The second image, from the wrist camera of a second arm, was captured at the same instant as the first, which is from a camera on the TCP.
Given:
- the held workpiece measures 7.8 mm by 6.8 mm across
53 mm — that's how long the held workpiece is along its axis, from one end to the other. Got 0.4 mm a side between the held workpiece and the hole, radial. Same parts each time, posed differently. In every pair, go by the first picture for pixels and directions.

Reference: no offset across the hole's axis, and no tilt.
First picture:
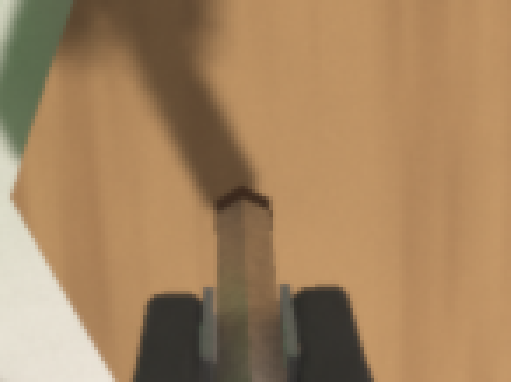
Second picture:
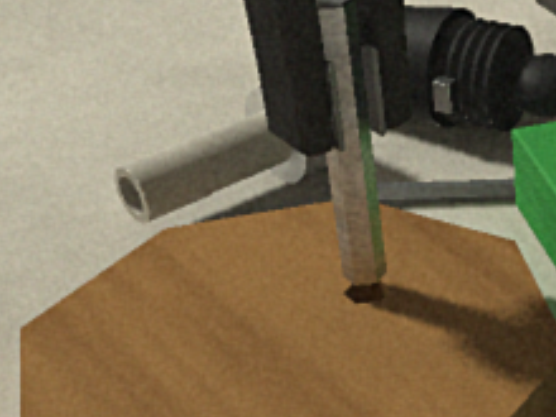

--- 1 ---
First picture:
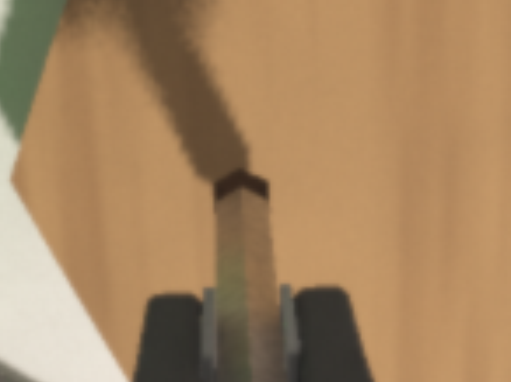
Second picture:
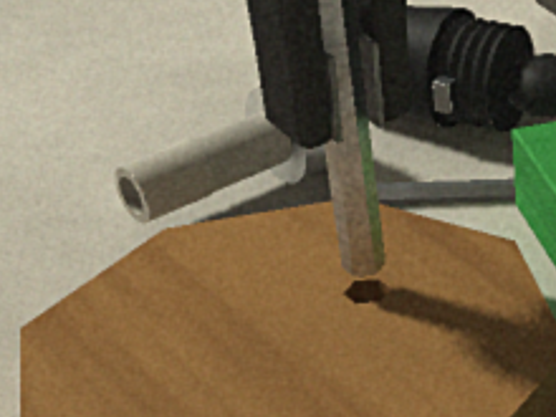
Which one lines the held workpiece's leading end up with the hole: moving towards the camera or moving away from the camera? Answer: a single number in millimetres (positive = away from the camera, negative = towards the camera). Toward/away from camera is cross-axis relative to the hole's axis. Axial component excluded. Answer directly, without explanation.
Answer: 0.0

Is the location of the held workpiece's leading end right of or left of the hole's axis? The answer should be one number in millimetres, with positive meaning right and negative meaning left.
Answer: 0.0

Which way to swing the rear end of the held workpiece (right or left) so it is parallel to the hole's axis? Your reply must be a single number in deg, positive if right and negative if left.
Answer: 0

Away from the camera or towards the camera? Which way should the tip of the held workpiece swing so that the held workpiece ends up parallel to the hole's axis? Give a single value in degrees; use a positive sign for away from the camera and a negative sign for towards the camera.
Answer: 0

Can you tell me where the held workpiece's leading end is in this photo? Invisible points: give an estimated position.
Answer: (242, 214)

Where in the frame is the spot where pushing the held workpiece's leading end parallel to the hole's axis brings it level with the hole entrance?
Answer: (241, 197)

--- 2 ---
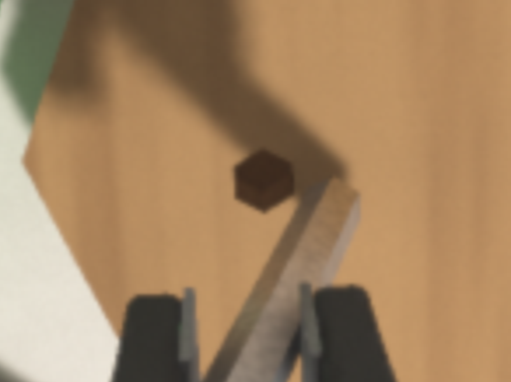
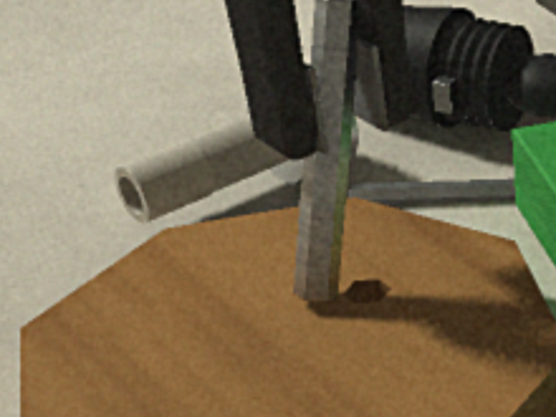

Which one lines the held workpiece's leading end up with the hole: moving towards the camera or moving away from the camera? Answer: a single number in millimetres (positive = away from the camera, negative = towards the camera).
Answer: -4.1

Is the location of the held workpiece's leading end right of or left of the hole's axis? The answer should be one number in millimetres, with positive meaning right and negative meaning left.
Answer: 8.3

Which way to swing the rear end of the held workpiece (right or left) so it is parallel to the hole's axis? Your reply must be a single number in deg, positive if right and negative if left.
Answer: 19

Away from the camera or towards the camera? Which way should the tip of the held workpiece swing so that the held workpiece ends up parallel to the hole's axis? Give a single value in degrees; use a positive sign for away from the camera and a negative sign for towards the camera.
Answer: 6

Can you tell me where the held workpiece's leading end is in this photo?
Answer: (334, 202)

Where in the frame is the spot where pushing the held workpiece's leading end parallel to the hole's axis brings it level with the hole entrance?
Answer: (333, 198)

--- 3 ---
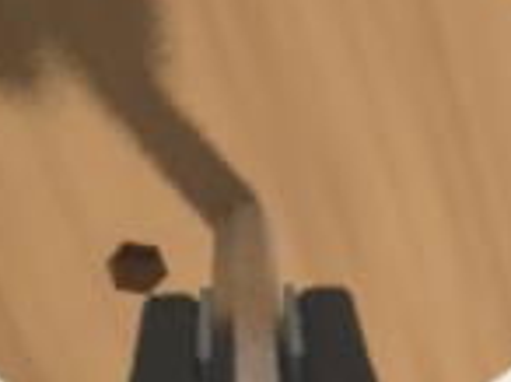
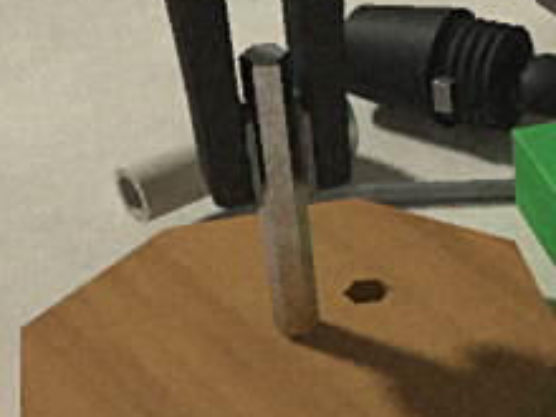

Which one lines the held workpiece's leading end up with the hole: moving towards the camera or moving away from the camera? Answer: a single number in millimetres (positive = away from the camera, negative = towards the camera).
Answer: 6.9

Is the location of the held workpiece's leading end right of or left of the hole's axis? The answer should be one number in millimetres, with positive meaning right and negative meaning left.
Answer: 13.8

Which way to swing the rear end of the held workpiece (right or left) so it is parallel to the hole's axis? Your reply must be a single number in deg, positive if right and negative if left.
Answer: 1

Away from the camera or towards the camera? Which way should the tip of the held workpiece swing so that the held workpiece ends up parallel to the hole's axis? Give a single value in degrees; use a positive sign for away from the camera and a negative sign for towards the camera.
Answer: -5

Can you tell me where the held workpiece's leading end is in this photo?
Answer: (243, 225)

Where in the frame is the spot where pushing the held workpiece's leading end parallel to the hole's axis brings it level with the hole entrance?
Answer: (243, 222)

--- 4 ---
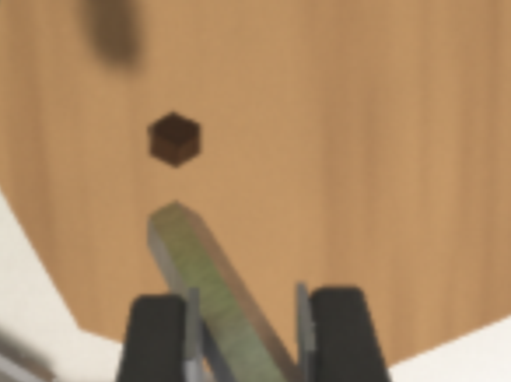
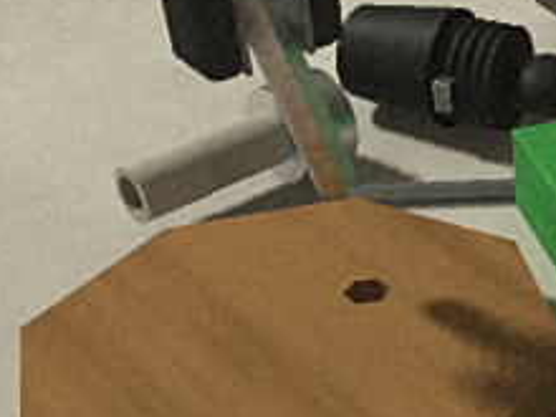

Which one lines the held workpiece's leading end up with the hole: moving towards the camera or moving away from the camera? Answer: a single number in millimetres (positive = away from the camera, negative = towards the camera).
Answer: -4.6

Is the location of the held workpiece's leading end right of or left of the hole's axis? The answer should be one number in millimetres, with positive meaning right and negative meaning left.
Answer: 1.4

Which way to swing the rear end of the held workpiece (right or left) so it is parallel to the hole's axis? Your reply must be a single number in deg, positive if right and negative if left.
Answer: -15

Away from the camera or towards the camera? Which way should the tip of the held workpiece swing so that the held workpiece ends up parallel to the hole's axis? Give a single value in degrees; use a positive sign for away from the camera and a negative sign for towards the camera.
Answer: -3

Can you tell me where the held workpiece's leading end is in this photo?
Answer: (172, 227)

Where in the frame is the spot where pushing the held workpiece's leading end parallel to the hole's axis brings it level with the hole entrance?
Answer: (179, 171)

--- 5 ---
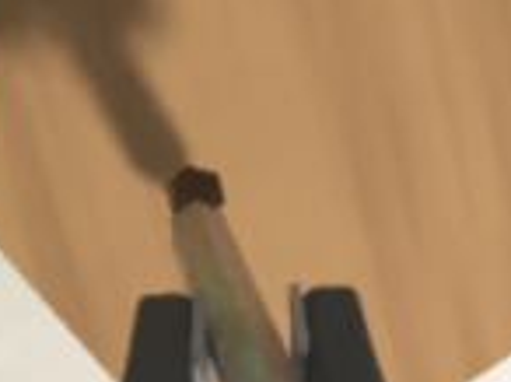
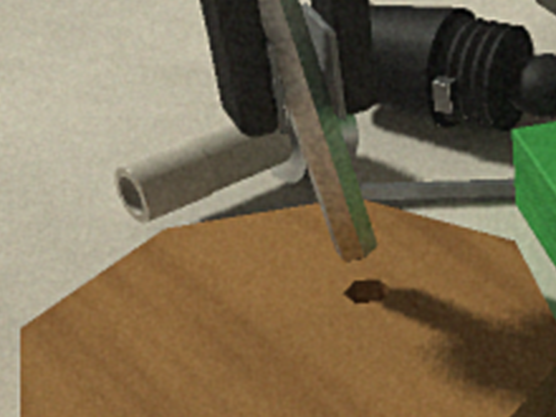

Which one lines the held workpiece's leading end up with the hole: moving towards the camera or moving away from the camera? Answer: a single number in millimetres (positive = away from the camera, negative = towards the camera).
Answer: -1.6

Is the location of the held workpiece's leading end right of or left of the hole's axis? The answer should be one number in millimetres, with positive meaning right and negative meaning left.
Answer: 0.5

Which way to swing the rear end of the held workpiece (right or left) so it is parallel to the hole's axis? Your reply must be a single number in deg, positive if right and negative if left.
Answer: -9

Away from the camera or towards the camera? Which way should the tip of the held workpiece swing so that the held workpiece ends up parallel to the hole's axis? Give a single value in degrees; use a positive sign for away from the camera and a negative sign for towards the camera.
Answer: -1

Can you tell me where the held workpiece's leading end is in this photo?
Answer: (196, 228)

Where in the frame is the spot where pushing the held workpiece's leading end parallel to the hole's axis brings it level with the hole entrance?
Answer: (197, 206)
